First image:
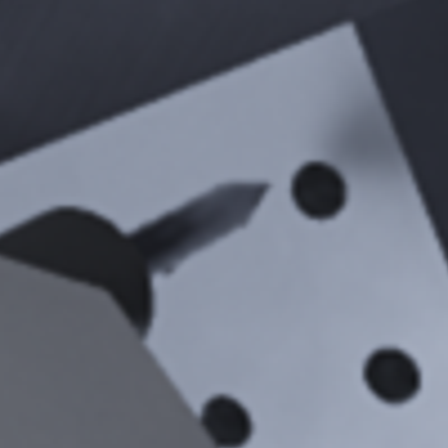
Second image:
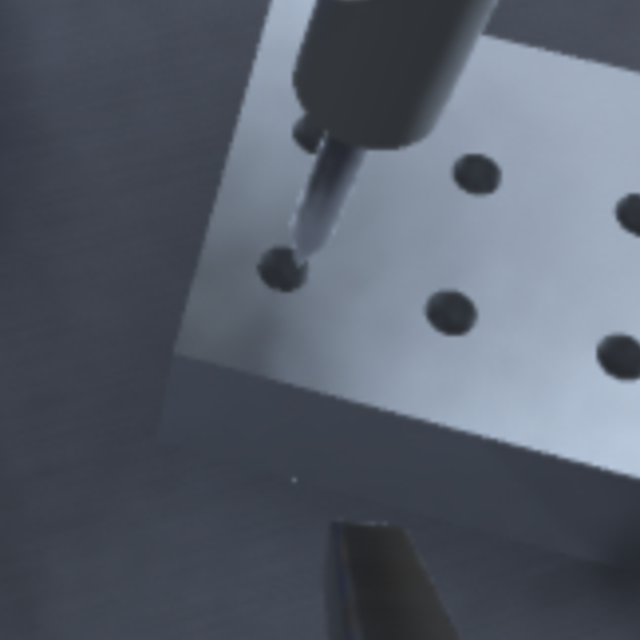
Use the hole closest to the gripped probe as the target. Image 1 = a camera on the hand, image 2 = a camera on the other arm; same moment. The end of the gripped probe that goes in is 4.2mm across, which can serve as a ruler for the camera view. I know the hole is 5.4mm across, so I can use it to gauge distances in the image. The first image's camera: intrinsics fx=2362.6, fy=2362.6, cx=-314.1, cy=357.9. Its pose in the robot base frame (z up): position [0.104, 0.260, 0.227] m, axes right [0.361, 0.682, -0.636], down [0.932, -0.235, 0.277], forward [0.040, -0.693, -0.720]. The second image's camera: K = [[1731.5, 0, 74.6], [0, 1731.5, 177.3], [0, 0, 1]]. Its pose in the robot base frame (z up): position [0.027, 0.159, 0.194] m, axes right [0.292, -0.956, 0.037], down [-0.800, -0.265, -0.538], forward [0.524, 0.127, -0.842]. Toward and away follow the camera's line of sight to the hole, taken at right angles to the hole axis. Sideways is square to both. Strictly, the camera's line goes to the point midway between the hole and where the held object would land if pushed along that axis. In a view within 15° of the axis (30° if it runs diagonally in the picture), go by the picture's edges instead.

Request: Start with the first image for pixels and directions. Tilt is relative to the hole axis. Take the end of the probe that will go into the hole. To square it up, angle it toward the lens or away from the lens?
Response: Away from the lens
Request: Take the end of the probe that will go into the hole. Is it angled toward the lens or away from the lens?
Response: Toward the lens
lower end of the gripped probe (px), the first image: (267, 185)
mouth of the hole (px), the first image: (318, 191)
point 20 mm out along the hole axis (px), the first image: (208, 247)
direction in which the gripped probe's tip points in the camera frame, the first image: [0.66, -0.32, 0.68]
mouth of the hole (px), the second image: (283, 269)
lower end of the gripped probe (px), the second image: (298, 262)
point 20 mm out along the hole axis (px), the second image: (313, 162)
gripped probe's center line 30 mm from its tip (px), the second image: (371, 81)
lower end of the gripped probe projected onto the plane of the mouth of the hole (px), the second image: (290, 290)
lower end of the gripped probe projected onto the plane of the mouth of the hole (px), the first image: (297, 170)
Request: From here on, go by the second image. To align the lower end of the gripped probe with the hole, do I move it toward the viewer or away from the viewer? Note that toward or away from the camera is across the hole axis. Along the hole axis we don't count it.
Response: away
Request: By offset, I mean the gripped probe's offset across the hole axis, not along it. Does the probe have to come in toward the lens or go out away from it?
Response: out
